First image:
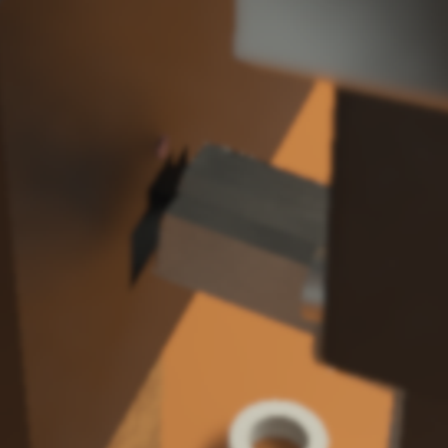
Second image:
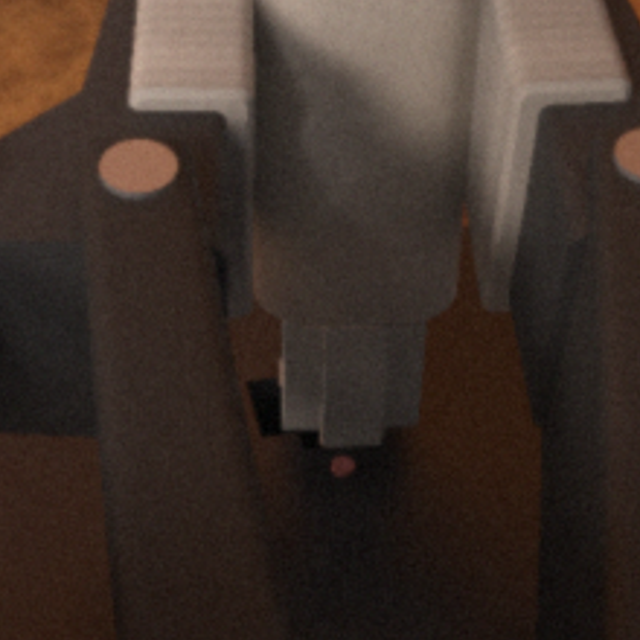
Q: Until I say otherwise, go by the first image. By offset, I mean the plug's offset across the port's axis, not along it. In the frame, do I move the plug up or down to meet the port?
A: down
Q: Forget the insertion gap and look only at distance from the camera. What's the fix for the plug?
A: Move it away from the camera.
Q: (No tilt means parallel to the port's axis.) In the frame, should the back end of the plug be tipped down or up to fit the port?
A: up
